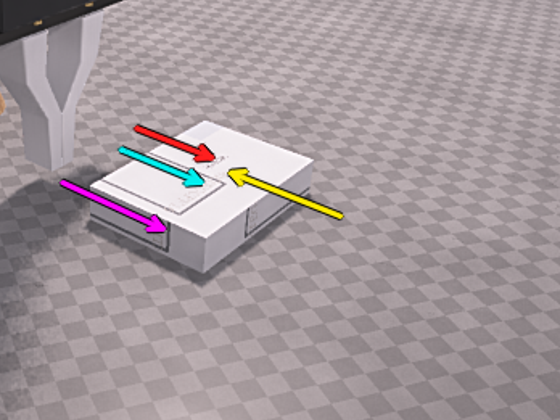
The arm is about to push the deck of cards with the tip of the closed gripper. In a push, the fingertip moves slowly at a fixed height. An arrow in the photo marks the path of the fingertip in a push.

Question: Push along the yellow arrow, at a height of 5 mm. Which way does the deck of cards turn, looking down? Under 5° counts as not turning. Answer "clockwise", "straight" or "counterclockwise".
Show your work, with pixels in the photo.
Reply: The push goes from (340, 216) to (231, 172).
In the photo, it goes mostly left.
The center of mass is at (204, 188). Projected to the push's height, it's at (203, 196).
The push's line passes above the center of mass.
Pushing left, above the center of mass, turns it counterclockwise.
Answer: counterclockwise
